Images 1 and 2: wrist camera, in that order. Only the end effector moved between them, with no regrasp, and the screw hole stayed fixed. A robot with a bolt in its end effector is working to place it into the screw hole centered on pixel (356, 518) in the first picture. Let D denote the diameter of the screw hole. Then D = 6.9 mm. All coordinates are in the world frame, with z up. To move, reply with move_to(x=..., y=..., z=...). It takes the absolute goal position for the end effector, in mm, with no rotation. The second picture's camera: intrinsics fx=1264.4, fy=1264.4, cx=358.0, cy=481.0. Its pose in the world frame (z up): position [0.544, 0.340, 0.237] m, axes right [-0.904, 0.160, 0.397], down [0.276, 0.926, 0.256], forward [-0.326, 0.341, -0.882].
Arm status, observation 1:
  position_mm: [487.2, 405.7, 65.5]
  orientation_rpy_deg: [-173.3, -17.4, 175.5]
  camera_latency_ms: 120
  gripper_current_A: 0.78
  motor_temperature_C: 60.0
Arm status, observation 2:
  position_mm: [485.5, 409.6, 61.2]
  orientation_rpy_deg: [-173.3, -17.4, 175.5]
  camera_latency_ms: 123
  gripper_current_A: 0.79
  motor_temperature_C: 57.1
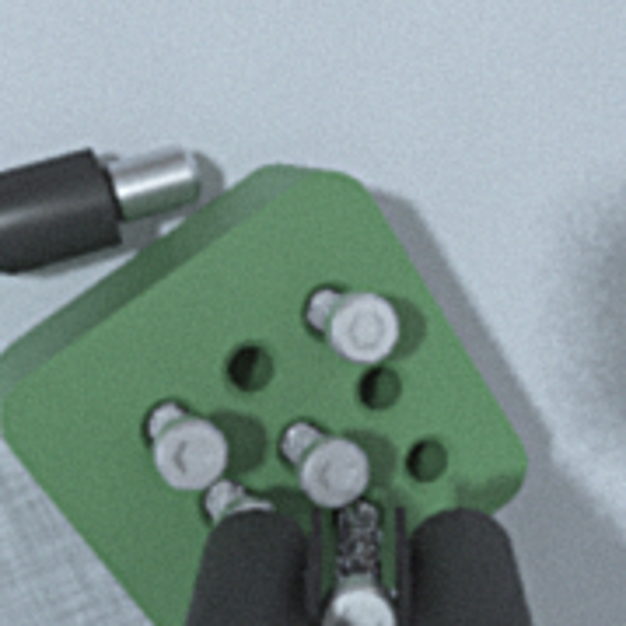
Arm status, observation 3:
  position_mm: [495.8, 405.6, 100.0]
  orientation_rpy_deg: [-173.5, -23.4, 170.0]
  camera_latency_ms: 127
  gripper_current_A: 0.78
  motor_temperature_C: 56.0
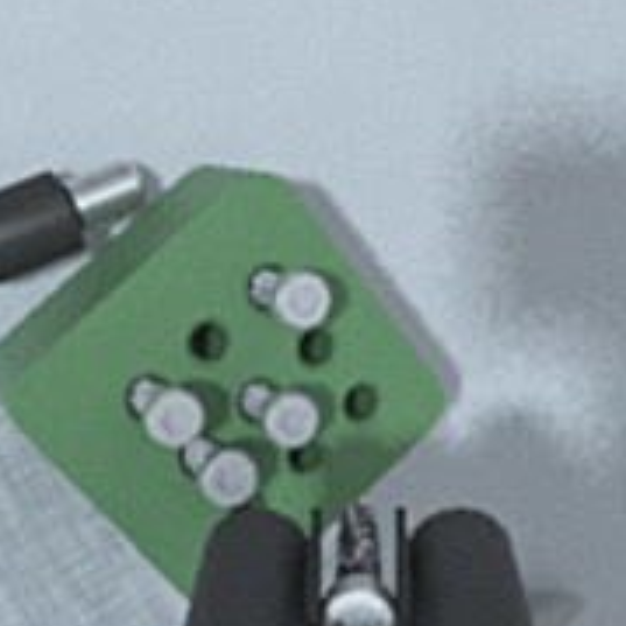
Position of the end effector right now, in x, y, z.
[495.8, 405.6, 100.0]
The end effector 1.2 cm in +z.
move_to(x=495.8, y=405.6, z=112.0)
